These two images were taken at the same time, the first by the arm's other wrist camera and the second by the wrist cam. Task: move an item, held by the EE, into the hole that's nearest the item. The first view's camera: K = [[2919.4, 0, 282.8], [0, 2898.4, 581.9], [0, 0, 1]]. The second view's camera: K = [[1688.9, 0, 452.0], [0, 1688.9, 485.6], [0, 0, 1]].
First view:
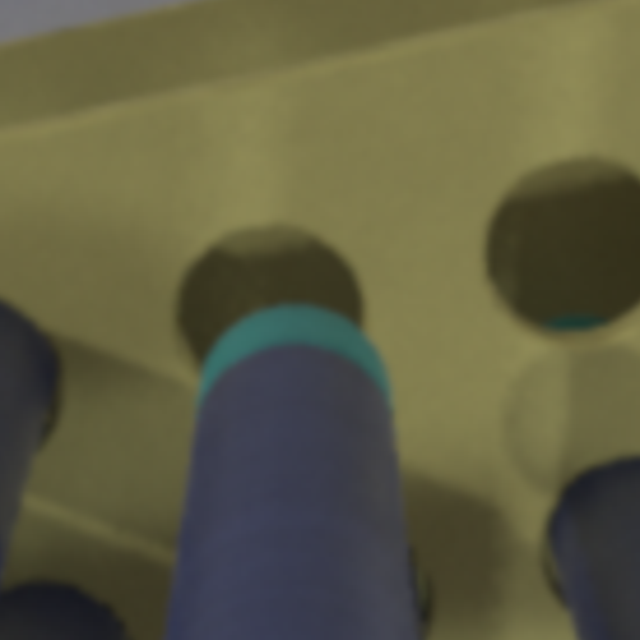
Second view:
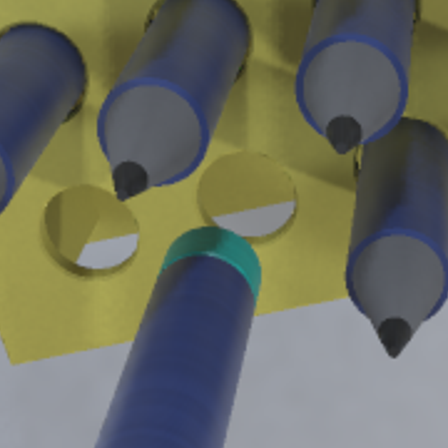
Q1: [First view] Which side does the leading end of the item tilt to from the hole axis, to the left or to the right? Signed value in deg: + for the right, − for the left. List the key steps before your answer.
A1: Leading end at (295, 394)
30 mm back along its center line: (292, 572)
If it were straight, that would be at (298, 571)
The difference has a component of 5.6 px to the left
At about 22.45 px/mm, that's 5.6 / 22.45 = 0.2 mm
Its rear end leans asin(0.2 / 30) = 0° that way
Answer: 0
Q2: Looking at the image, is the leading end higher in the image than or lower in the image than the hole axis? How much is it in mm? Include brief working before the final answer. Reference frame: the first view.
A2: Leading end at (295, 394), hole at (271, 320)
Gap along the axis ≈ 19.5 mm
Pushed straight in, it lands at (294, 309)
Its miss has a component of 10.6 px toward the top of the picture
Scale that way ≈ 15.98 px/mm
Offset = 10.6 / 15.98 = 0.7 mm
Answer: Higher, 0.7 mm
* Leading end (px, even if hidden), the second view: (213, 269)
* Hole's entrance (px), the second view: (245, 200)
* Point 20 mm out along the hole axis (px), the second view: (225, 265)
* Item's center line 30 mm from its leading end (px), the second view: (176, 394)
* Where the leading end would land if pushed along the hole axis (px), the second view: (233, 206)
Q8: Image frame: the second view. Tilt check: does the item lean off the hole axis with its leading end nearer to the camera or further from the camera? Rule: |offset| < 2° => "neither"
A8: neither
